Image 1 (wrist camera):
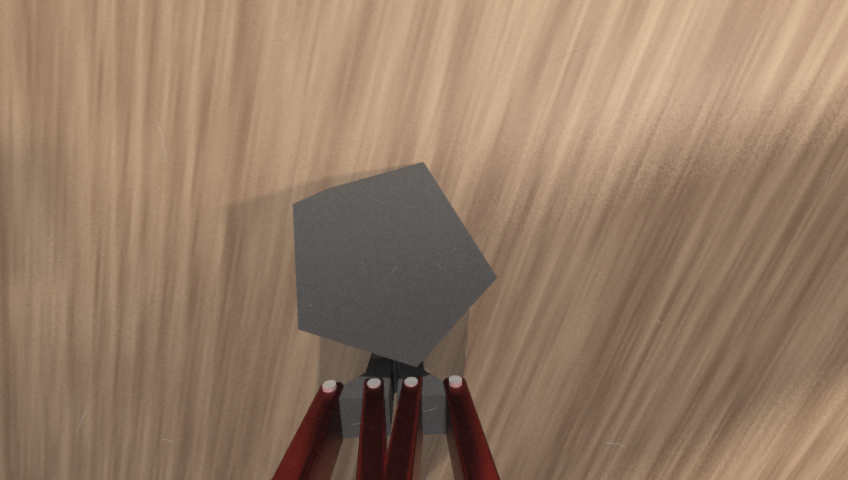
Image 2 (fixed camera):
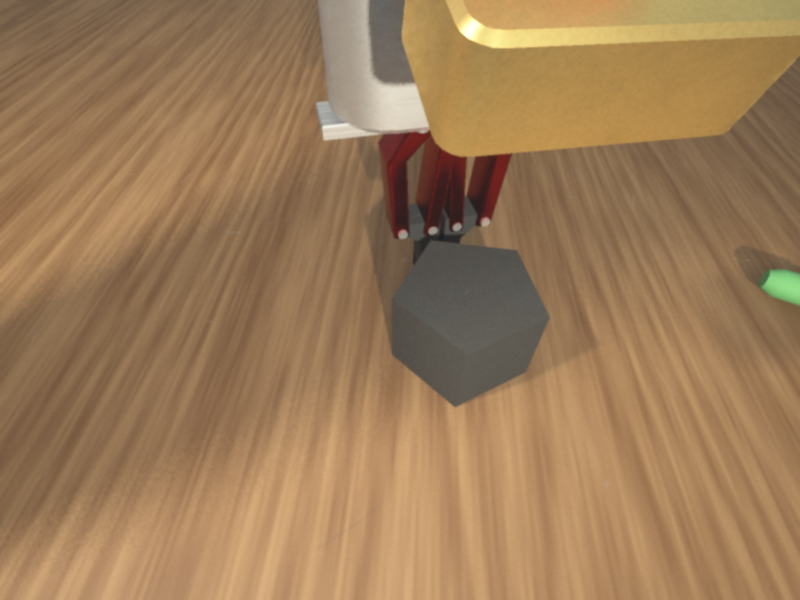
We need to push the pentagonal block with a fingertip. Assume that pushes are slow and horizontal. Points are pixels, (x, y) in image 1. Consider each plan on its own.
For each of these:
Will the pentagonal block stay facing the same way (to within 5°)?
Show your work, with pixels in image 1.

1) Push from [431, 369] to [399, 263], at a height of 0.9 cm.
Center of mass: [391, 253]
The line of the push goes through the center of mass.
That leaves almost no lever to turn it.
Answer: Yes.

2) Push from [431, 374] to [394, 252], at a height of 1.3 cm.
Center of mass: [391, 253]
The line of the push goes through the center of mass.
That leaves almost no lever to turn it.
Answer: Yes.

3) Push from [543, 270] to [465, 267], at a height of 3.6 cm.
Center of mass: [391, 253]
The line of the push goes through the center of mass.
That leaves almost no lever to turn it.
Answer: Yes.
